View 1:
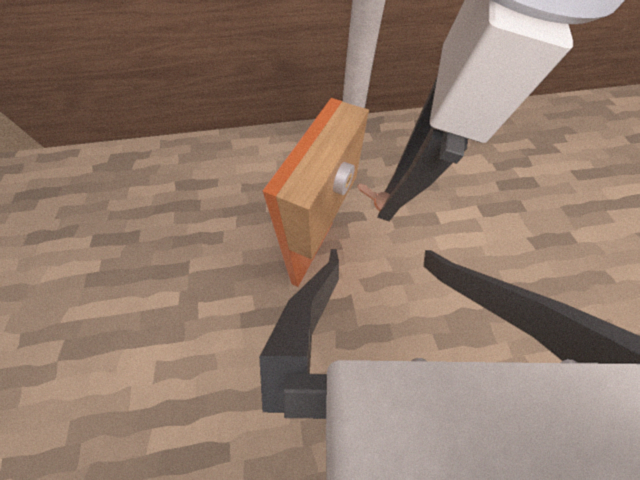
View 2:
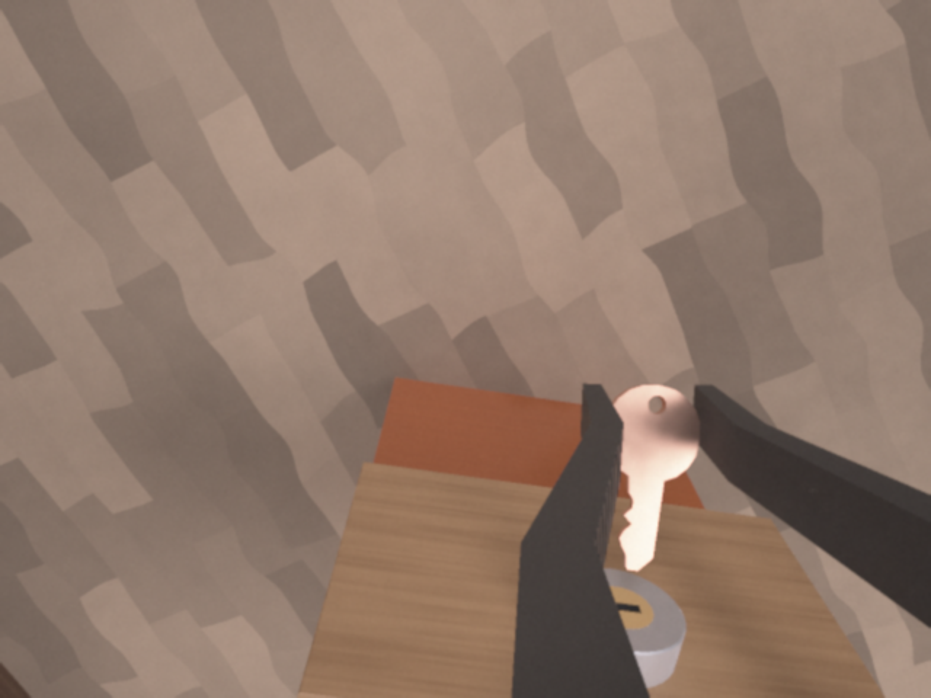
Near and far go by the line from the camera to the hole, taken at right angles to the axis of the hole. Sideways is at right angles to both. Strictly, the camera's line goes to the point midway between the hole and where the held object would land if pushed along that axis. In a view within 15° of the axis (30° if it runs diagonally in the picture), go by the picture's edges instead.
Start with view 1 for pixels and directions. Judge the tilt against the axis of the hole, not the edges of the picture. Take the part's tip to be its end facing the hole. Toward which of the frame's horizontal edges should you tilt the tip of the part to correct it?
Toward the bottom edge
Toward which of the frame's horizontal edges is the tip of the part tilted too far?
Toward the top edge
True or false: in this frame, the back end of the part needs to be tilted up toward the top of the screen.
True
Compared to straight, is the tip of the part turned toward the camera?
Yes
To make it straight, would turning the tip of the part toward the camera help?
No
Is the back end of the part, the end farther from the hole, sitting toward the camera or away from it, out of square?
Away from it
